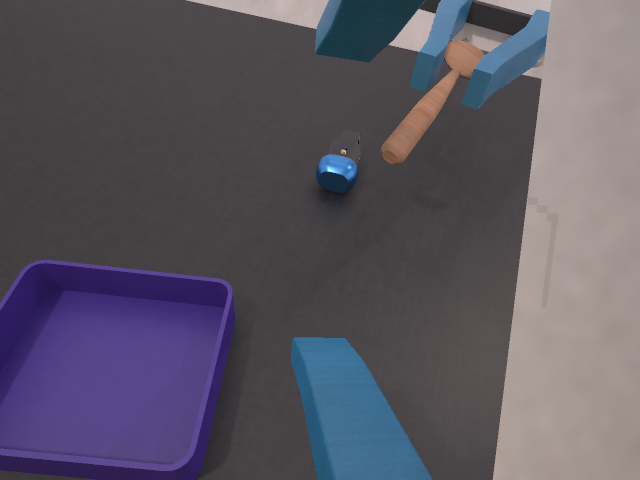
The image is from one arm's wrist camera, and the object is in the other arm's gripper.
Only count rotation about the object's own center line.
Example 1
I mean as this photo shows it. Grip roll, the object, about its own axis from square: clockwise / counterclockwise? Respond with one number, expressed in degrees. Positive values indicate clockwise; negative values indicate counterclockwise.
+17.9

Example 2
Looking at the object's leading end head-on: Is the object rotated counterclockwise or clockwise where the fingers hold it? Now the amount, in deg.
17.9 degrees clockwise

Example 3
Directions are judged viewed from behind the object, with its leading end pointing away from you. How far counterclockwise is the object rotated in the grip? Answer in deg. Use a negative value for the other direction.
+17.9

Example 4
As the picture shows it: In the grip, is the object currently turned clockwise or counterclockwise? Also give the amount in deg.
17.9 degrees clockwise
